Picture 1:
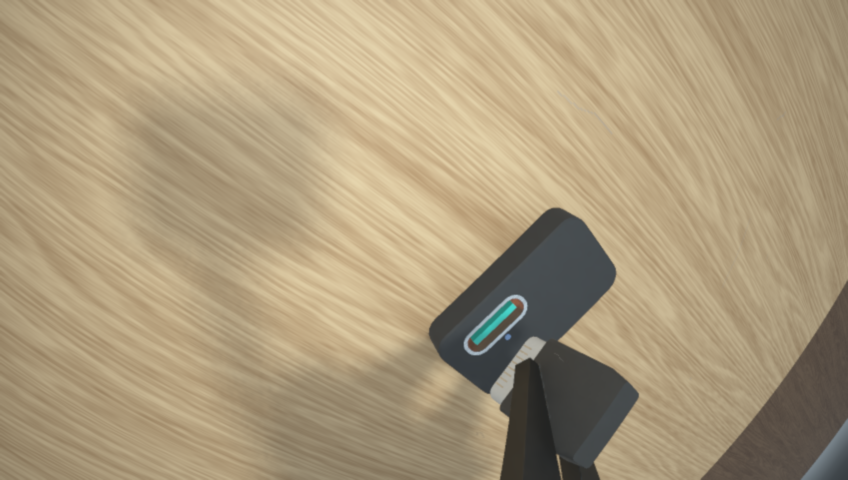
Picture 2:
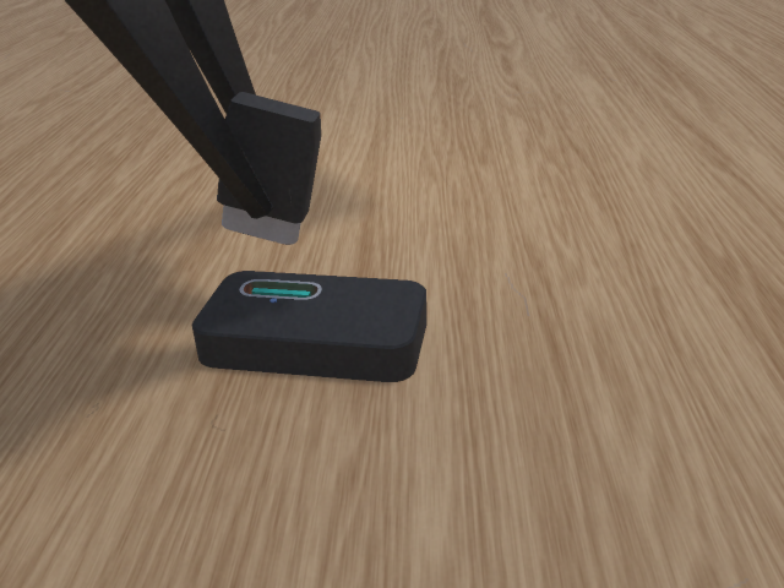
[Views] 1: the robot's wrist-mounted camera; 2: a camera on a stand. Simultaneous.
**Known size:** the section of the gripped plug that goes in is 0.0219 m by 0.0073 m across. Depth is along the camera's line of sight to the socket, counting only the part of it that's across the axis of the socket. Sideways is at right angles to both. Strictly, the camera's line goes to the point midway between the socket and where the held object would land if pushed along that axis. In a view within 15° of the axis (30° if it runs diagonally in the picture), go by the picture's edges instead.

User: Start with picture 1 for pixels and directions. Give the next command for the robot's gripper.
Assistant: Tilt the gripped plug's tail end 14 degrees left and 2 degrees to the far side, pivoting on its leading end. Shift the gripped plug 3.3 mm right and 1.7 mm to the near side. Then push it straight in.
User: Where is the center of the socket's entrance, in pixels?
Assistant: (495, 325)
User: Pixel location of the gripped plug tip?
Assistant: (516, 369)
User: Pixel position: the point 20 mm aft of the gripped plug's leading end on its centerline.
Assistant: (561, 397)
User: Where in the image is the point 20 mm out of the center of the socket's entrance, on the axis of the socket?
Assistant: (523, 359)
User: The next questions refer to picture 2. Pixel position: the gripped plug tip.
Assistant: (260, 231)
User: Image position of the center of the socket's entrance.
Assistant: (280, 289)
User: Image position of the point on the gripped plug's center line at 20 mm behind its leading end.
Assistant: (268, 167)
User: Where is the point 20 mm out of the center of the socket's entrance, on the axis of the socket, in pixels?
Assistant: (272, 228)
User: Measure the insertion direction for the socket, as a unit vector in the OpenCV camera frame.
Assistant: [0.03, 0.86, 0.52]
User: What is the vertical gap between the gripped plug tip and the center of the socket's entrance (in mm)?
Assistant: 19.4
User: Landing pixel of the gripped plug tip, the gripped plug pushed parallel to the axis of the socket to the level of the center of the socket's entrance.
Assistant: (268, 290)
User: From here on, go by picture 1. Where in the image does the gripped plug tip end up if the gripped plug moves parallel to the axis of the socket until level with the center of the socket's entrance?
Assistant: (490, 335)
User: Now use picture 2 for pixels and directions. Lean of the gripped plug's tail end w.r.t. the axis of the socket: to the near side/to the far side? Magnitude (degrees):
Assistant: 5 degrees to the near side
